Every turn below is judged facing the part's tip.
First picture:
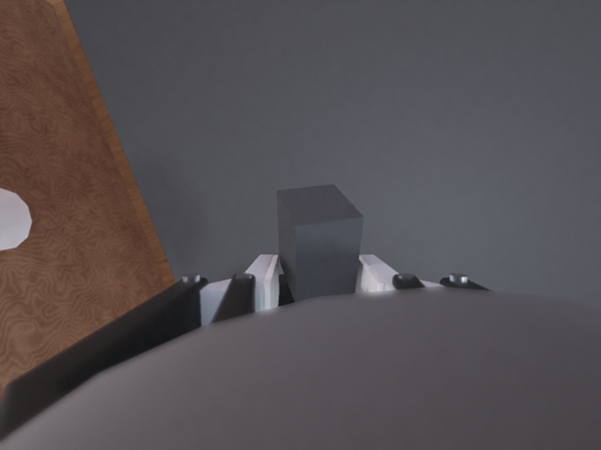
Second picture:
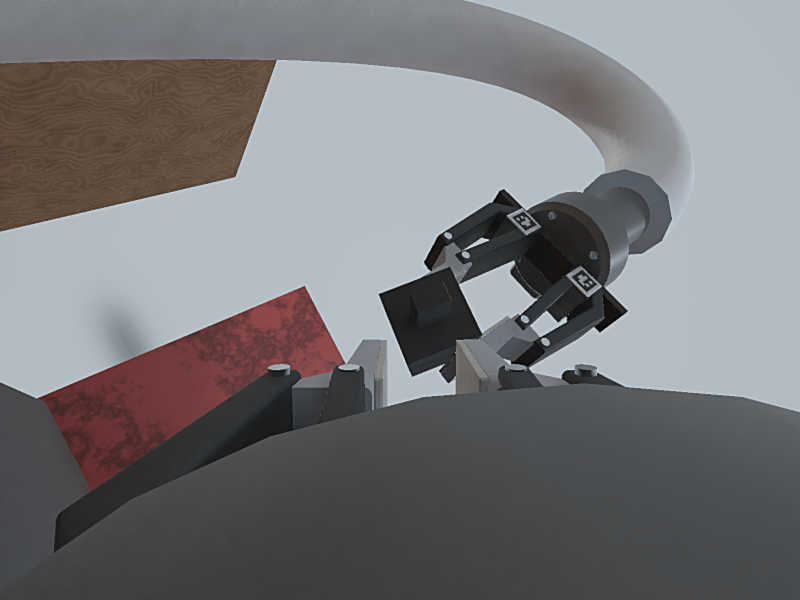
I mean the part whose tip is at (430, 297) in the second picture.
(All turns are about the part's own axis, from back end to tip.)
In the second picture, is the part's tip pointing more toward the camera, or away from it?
Toward

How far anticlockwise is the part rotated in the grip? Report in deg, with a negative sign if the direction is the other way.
-16

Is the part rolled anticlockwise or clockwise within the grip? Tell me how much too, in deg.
Clockwise, 16°
